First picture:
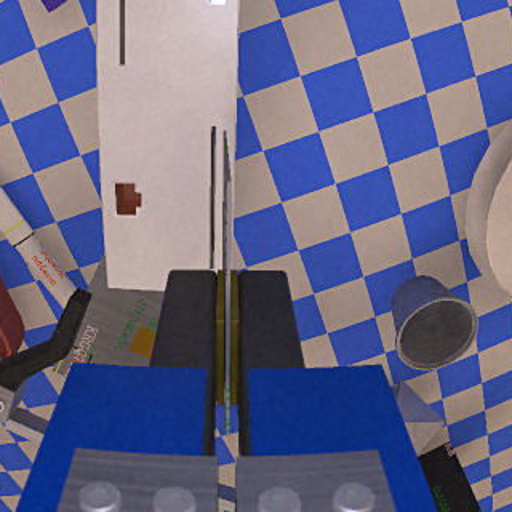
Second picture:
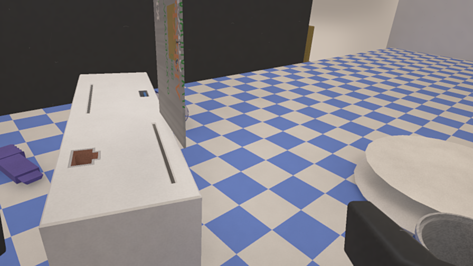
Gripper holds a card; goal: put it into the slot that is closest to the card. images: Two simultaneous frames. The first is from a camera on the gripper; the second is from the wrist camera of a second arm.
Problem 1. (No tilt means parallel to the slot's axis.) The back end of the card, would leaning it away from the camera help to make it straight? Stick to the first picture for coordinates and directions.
Yes
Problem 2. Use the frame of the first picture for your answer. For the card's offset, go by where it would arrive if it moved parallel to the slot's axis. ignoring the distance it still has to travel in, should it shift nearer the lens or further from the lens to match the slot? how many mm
further from the lens, 1 mm
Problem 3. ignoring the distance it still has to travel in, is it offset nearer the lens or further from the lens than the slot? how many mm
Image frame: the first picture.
nearer the lens, 1 mm
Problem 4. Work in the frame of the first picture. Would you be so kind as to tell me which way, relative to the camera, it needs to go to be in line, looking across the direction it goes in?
Away from the camera
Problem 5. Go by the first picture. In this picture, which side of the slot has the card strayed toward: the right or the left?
It has strayed toward the right.
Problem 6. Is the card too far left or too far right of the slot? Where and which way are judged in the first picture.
right
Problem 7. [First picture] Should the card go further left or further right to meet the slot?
left
